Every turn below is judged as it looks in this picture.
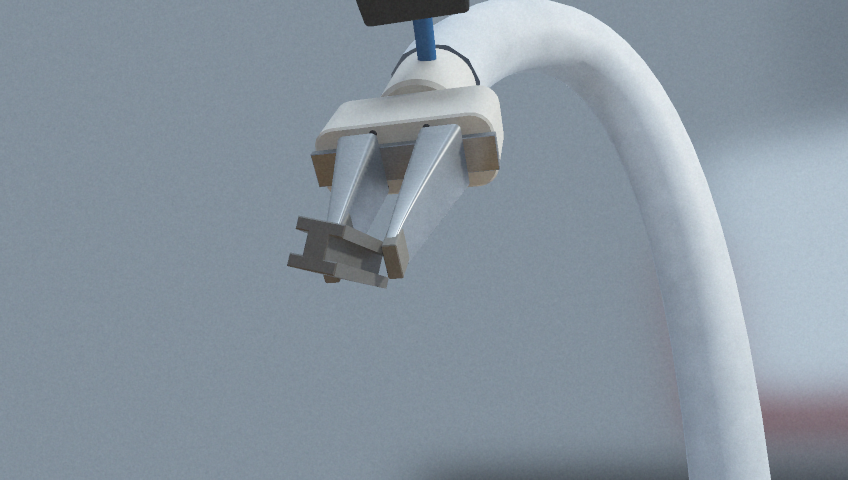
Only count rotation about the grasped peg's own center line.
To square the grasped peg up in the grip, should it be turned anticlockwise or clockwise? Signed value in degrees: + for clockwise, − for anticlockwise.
-15
